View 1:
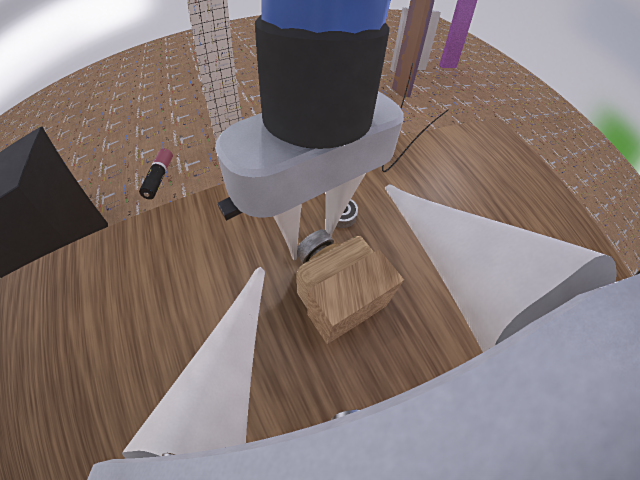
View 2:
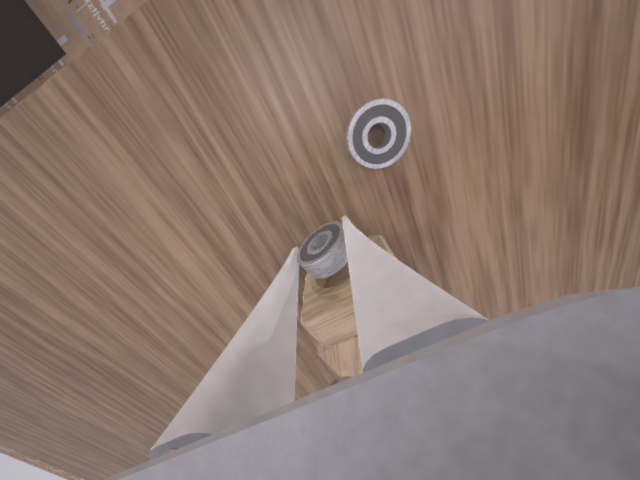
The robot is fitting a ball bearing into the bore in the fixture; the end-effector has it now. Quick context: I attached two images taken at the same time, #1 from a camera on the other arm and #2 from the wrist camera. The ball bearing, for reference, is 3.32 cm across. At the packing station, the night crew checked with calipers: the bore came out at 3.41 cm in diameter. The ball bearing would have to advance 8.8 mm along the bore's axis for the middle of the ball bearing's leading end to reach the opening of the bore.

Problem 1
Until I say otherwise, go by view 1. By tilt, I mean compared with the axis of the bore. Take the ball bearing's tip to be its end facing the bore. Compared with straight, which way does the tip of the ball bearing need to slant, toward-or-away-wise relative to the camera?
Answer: Toward the camera

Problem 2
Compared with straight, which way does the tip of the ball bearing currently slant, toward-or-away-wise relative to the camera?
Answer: Away from the camera

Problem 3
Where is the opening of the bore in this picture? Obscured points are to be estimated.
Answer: (324, 259)

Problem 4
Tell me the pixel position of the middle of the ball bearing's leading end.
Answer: (318, 252)

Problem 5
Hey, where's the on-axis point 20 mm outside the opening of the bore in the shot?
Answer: (311, 242)

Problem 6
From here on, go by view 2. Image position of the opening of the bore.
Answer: (338, 265)

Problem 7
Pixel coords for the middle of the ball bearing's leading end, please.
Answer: (331, 255)

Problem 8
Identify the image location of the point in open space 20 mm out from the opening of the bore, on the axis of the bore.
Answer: (320, 240)

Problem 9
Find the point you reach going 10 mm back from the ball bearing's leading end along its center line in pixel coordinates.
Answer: (320, 244)

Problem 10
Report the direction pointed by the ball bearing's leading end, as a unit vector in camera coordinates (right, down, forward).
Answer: [0.61, 0.66, 0.44]

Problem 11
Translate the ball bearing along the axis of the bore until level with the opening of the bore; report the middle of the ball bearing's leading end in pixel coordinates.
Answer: (338, 265)

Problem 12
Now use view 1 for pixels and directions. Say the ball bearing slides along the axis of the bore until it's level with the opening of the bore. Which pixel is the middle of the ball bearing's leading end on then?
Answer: (324, 259)

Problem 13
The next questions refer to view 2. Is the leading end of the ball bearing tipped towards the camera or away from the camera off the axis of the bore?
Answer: away
